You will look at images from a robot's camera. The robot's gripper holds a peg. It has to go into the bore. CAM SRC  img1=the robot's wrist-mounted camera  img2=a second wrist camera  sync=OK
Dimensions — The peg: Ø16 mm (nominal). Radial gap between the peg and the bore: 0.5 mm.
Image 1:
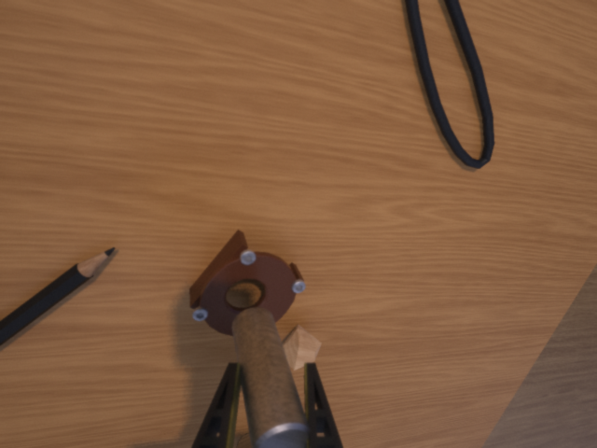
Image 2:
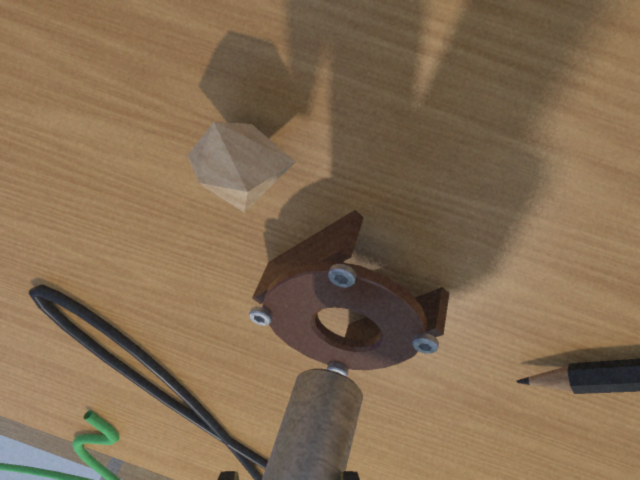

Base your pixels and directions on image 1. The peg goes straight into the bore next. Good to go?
Yes. It's lined up and straight, so push it straight in.
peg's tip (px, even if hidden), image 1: (252, 322)
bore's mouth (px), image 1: (246, 296)
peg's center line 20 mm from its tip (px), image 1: (263, 364)
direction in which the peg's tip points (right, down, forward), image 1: [-0.27, -0.42, 0.87]
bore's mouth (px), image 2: (346, 330)
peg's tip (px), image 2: (330, 385)
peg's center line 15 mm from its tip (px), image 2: (312, 447)
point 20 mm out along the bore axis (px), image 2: (325, 403)
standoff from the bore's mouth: 15.4 mm
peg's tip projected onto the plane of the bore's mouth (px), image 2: (346, 330)
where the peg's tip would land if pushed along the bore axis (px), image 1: (246, 296)
